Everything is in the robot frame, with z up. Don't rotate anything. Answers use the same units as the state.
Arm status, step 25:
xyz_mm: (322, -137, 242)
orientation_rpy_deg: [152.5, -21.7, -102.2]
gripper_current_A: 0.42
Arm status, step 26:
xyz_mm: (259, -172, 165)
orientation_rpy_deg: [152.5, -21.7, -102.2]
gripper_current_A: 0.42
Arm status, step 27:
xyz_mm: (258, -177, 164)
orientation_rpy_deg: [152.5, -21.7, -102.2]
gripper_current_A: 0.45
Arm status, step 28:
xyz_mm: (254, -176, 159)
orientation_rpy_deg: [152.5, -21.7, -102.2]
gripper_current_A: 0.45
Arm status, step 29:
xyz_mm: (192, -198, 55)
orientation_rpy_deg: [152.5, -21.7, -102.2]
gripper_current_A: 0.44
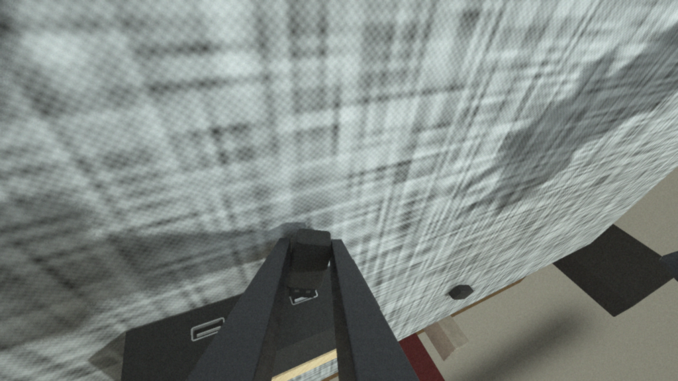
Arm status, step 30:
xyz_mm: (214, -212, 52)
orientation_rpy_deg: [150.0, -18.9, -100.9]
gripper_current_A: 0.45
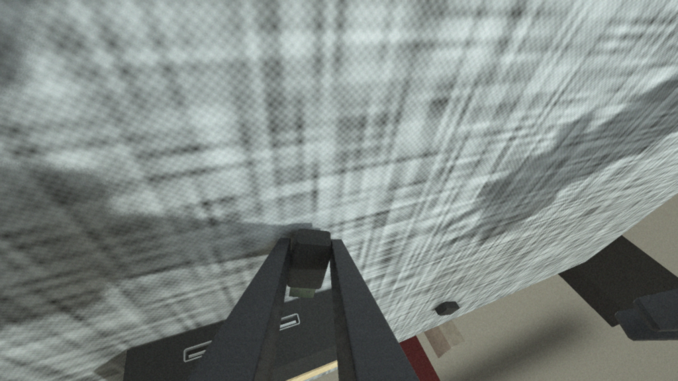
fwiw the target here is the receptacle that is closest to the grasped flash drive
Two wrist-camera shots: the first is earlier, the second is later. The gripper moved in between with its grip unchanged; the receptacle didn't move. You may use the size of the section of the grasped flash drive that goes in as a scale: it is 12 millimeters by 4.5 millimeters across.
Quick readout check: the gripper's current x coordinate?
214

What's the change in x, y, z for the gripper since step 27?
(-44, -35, -112)
